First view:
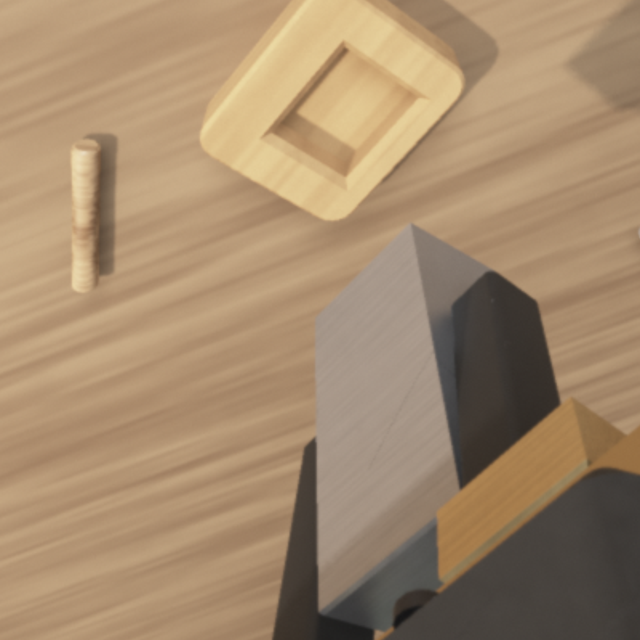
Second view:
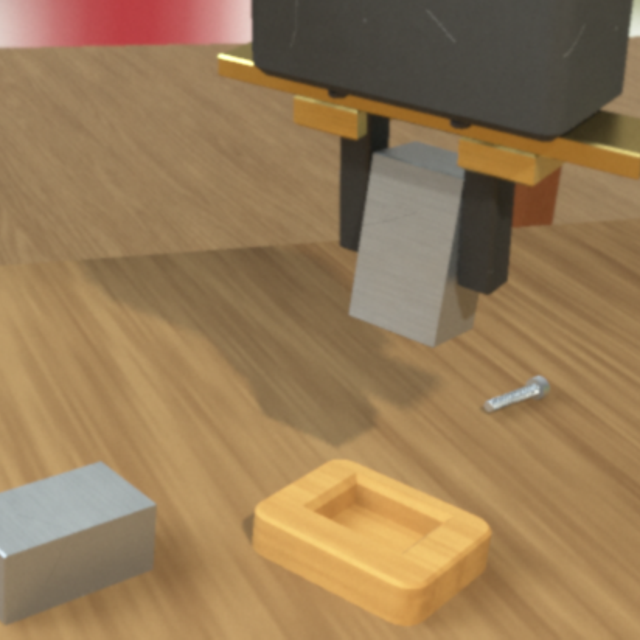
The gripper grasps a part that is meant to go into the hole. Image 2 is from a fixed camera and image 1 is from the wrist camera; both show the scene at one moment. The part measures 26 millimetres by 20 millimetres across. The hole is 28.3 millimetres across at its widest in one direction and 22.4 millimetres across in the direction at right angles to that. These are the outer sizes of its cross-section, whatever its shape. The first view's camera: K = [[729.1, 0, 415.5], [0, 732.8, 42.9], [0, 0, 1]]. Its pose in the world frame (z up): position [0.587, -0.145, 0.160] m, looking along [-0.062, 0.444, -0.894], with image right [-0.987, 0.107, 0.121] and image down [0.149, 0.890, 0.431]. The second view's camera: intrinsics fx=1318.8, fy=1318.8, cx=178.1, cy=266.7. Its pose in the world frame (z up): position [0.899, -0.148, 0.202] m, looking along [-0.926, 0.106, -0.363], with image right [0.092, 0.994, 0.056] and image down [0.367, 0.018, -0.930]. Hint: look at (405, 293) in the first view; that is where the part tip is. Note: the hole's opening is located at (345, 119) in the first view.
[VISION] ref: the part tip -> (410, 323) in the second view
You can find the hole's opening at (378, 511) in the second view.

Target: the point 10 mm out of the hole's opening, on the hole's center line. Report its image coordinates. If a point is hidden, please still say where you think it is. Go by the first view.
(347, 143)

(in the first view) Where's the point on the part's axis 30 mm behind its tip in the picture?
(431, 458)

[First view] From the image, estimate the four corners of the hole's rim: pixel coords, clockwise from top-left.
(345, 50), (420, 101), (346, 182), (271, 137)

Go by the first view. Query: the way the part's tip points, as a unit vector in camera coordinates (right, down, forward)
[-0.13, -0.47, 0.88]

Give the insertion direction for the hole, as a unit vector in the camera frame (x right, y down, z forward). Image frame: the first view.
[-0.12, -0.43, 0.89]

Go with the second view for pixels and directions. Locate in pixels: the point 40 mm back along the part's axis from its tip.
(435, 178)

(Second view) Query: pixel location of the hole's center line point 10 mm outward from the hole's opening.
(382, 479)

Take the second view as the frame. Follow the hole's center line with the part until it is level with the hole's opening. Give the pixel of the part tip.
(387, 495)

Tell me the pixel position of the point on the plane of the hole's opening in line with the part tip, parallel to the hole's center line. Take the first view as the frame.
(381, 130)

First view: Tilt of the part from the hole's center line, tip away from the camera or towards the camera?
Towards

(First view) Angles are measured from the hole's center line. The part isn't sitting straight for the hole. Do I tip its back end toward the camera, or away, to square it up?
Toward

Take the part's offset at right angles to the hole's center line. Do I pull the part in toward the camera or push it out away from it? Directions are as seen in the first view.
Pull it in toward the camera, 4.3 mm.

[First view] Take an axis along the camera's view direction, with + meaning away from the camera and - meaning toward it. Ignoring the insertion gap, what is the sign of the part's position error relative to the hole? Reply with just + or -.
+

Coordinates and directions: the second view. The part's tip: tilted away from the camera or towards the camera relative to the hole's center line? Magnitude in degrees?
Towards, 1°

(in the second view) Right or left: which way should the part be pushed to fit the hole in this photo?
It should be pushed to the left.

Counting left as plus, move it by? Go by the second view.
2.1 mm
